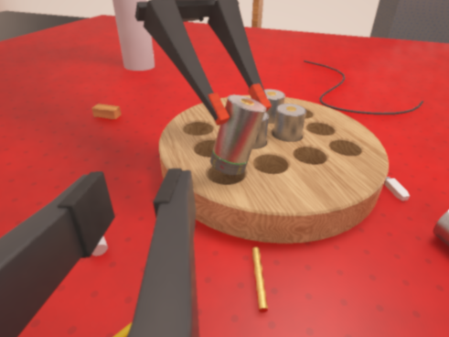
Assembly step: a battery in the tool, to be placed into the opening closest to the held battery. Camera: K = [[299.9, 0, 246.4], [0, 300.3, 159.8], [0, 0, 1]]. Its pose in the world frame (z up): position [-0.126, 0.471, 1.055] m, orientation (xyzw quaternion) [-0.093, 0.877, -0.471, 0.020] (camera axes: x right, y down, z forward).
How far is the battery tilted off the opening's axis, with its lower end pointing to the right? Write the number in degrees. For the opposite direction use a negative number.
-14

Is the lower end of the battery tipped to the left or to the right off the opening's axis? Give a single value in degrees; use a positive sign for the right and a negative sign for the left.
-14

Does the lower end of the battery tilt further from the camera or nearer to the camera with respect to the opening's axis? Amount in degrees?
5 degrees nearer

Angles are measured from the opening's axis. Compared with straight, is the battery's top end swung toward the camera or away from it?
The top end is swung away from the camera.

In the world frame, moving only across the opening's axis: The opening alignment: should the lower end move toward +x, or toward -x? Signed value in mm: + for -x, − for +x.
-1

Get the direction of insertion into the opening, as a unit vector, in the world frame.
[0.00, 0.00, -1.00]

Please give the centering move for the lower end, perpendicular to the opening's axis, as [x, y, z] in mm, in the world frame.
[0.9, -0.7, 0.0]
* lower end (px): (227, 165)
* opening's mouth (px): (226, 171)
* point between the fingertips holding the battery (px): (245, 115)
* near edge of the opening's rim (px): (226, 183)
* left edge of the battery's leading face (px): (209, 160)
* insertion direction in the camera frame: [-0.05, 0.83, 0.56]
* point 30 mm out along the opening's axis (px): (227, 144)
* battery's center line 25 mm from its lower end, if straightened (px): (228, 141)
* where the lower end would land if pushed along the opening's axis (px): (227, 172)
